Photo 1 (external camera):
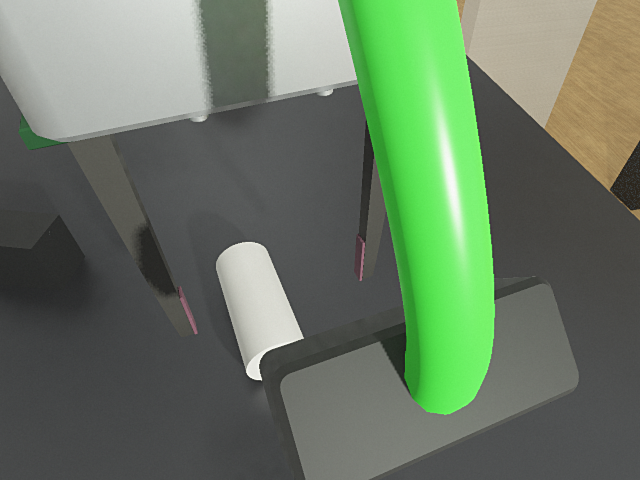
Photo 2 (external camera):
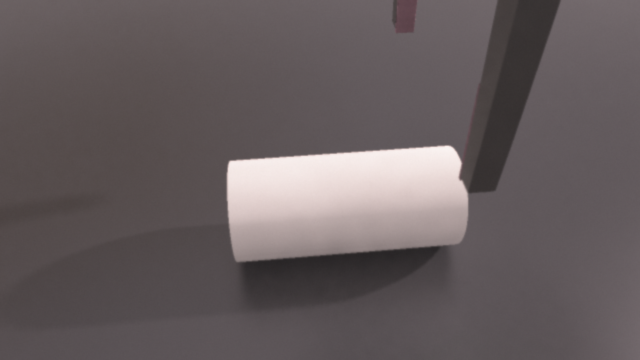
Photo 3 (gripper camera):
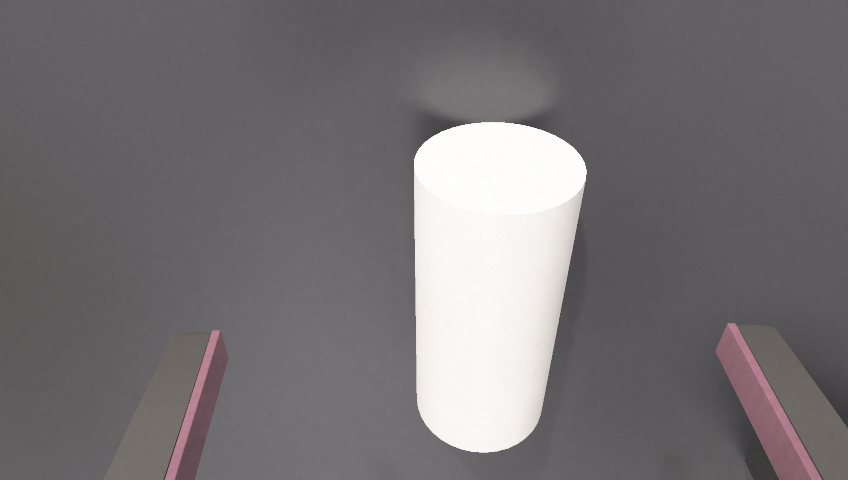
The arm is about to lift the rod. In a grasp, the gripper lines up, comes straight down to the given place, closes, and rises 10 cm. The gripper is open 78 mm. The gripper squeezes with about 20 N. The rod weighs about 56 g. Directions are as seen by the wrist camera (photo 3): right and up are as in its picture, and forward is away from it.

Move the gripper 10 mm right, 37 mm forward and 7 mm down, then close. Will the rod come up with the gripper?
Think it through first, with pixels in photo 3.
Open fingertips: (327, 347) and (686, 341)
Their height above the table: 29 mm
Way in: clear.
The fingers overlap it by 4 mm from their tips.
They meet a corner or a slope.
That's too steep for friction to hold.
Answer: No.
